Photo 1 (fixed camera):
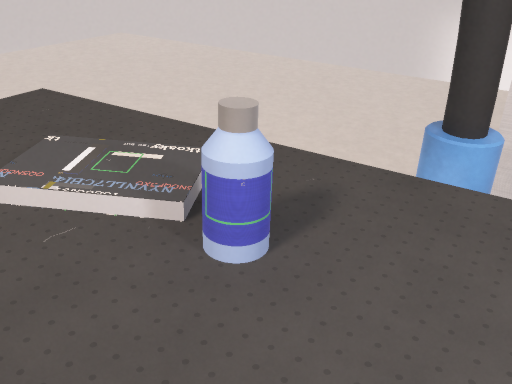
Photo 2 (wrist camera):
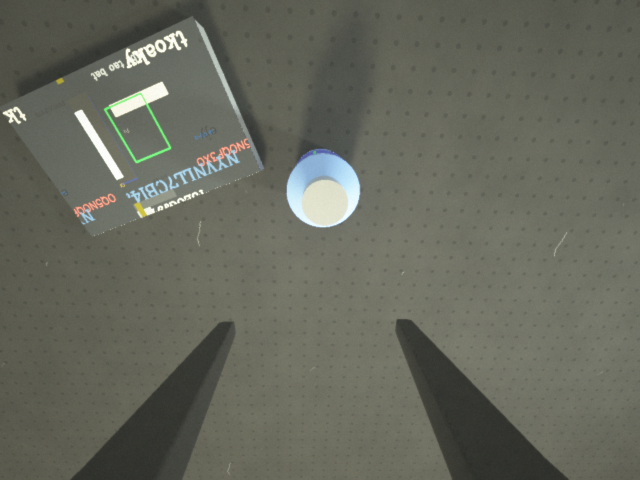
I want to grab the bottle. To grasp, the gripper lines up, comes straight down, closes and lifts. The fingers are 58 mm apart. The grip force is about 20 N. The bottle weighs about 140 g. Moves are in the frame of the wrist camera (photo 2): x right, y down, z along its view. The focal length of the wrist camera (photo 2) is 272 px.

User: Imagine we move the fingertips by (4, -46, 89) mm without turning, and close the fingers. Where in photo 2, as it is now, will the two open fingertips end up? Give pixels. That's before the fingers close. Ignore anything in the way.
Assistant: (281, 219) and (365, 218)

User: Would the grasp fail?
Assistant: Yes

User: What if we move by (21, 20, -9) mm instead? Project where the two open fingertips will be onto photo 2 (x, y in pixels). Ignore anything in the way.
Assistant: (292, 397) and (468, 394)

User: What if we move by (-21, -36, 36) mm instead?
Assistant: (215, 229) and (333, 229)
